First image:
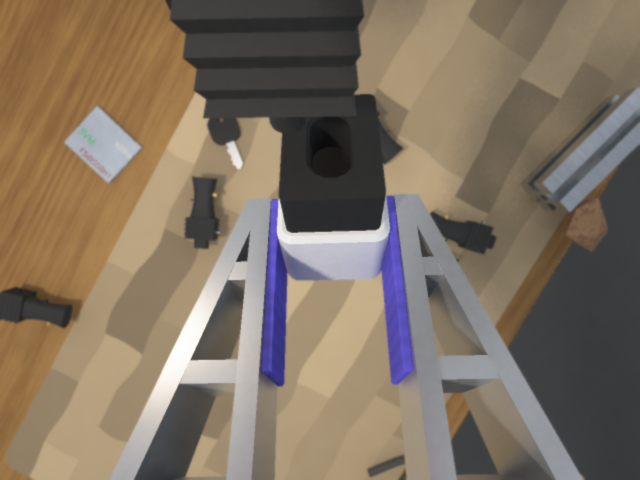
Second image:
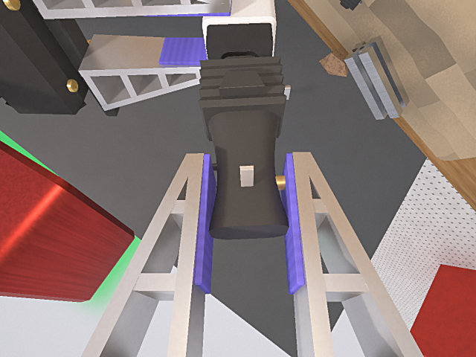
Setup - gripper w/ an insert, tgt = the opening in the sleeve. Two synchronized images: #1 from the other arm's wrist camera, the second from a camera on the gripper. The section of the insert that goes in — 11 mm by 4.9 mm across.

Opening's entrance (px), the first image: (330, 142)
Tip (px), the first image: (289, 106)
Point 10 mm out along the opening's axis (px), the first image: (329, 86)
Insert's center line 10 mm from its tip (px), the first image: (281, 34)
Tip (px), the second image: (239, 62)
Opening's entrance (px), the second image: (239, 61)
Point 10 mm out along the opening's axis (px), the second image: (240, 83)
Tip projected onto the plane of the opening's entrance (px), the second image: (239, 46)
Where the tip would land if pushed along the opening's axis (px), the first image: (294, 143)
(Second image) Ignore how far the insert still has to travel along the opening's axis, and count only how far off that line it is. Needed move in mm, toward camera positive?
-5.5 mm
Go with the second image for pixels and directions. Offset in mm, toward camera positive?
5.5 mm
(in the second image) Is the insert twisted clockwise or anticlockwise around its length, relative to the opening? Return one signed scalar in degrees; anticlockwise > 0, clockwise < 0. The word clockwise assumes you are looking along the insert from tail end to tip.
0
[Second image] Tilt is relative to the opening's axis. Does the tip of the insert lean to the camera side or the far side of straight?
It leans to the camera side, by 2°.
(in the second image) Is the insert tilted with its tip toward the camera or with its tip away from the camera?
It's tilted 2° with its tip toward the camera.
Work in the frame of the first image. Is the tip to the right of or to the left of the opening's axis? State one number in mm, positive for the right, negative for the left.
-5.5
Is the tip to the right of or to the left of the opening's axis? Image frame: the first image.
Left
